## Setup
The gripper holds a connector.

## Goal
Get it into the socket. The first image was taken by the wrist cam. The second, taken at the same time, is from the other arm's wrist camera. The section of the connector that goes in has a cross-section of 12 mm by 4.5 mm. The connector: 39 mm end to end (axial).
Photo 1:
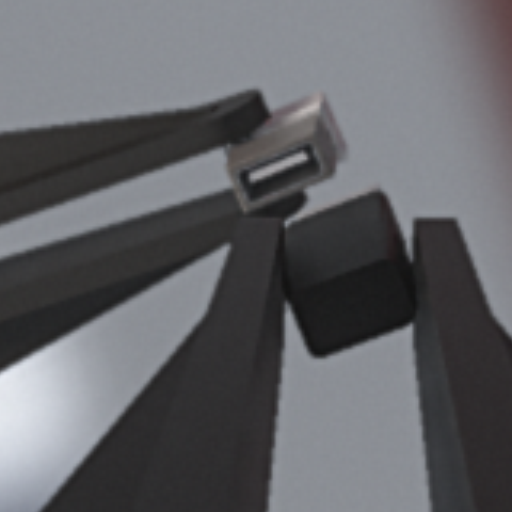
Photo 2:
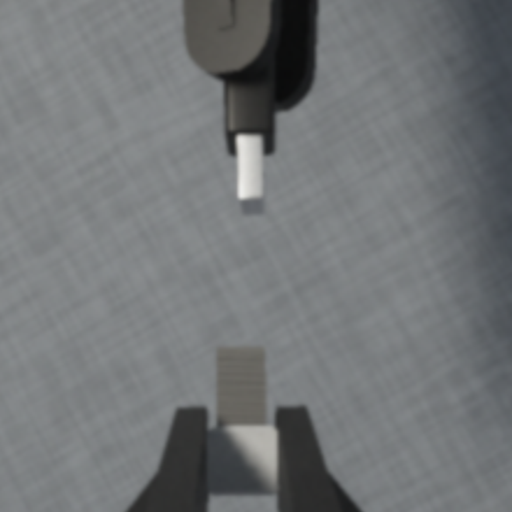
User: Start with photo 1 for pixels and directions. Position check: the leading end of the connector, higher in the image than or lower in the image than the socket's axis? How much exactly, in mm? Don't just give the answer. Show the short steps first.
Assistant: Tip at (343, 212), socket at (279, 172)
Gap along the axis ≈ 27.5 mm
Pushed straight in, it lands at (343, 163)
Its miss has a component of 10.4 px toward the top of the picture
Scale that way ≈ 6.13 px/mm
Offset = 10.4 / 6.13 = 1.7 mm
So: Higher, 1.7 mm
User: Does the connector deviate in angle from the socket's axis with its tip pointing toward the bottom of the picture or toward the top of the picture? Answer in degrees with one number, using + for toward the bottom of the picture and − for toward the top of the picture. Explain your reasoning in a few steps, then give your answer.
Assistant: Tip at (343, 212)
30 mm back along its center line: (349, 282)
If it were straight, that would be at (342, 285)
The difference has a component of 3.8 px toward the top of the picture
At about 8.19 px/mm, that's 3.8 / 8.19 = 0.5 mm
Its tail end leans asin(0.5 / 30) = 1° that way, so its tip points toward the bottom of the picture
So: +1
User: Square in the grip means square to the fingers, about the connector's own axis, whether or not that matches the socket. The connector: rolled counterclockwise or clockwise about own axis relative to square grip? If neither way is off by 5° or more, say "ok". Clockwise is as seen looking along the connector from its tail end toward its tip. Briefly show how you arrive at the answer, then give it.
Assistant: Across its tip, its midline runs from (302, 228) to (383, 197)
Square in the fingers, that would run from (299, 212) to (386, 212)
So it's rolled about 21° counterclockwise
So: Counterclockwise
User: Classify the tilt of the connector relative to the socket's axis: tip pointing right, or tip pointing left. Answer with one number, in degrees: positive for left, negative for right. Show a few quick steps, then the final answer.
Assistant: Tip at (343, 212)
30 mm back along its center line: (349, 282)
If it were straight, that would be at (342, 285)
The difference has a component of 7.3 px right
At about 8.57 px/mm, that's 7.3 / 8.57 = 0.9 mm
Its tail end leans asin(0.9 / 30) = 2° that way, so its tip points left
So: +2
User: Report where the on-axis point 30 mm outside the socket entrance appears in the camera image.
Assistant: (268, 229)
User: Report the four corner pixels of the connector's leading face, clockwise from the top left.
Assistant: (296, 213), (377, 182), (389, 211), (308, 242)
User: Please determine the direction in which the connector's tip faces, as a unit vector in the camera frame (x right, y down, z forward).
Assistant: [0.00, -0.15, 0.99]
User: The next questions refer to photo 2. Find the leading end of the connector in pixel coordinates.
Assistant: (252, 207)
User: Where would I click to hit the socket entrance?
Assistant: (240, 350)
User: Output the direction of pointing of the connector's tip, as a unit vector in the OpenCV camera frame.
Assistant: [0.01, 0.98, -0.18]
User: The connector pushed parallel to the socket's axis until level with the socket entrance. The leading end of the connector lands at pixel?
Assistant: (254, 355)
